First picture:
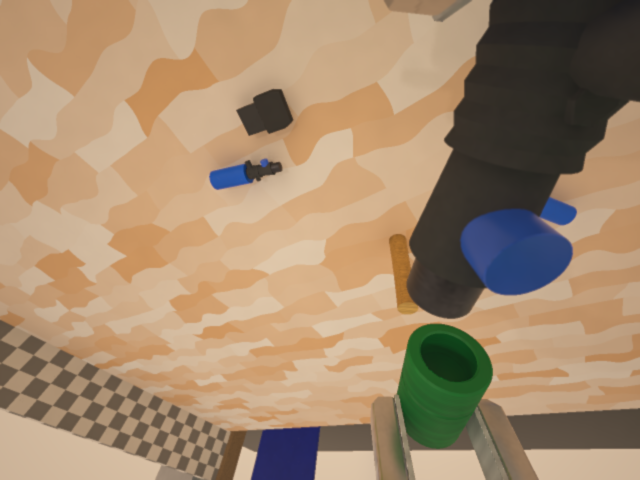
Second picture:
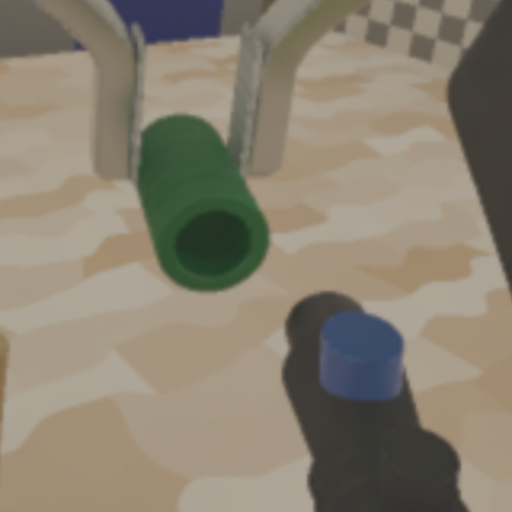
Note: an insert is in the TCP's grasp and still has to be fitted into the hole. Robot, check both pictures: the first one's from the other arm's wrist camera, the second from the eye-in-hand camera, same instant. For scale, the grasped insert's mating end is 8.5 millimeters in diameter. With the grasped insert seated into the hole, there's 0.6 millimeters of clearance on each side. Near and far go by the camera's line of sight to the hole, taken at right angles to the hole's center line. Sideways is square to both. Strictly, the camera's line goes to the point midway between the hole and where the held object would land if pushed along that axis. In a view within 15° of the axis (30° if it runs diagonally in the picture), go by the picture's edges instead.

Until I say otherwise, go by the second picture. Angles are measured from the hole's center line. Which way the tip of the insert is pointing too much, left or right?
It points too much to the right.

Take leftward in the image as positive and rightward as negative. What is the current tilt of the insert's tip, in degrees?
-7°

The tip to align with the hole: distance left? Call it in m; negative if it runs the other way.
0.007

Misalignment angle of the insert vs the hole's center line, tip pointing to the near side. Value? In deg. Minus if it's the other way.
-4

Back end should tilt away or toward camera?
away
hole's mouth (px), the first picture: (448, 354)
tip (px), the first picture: (437, 294)
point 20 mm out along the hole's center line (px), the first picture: (478, 273)
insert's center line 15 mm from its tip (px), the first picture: (487, 192)
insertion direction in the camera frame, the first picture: [0.06, 0.82, 0.57]
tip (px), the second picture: (325, 324)
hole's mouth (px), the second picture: (213, 245)
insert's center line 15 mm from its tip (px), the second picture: (364, 438)
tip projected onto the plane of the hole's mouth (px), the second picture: (268, 220)
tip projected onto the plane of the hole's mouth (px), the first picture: (416, 372)
